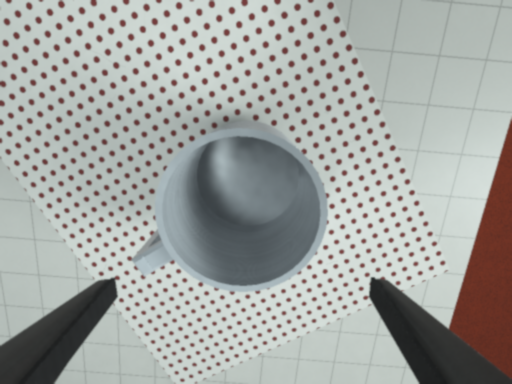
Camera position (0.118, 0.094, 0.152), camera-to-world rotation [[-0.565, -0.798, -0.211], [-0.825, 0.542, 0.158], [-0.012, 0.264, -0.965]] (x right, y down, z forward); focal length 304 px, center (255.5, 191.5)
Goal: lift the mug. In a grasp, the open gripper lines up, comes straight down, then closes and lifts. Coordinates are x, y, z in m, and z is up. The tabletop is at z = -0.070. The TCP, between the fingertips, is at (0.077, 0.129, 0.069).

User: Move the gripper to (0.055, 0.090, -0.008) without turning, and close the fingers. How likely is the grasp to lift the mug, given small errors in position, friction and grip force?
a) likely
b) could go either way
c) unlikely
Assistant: a

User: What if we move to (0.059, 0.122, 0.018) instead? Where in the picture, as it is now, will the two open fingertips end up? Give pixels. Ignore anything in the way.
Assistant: (198, 247) and (361, 246)

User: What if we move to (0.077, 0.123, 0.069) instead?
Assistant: (129, 276) and (385, 276)

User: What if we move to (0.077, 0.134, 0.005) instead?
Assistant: (164, 221) and (316, 221)

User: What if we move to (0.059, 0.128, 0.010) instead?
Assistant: (193, 246) and (347, 246)
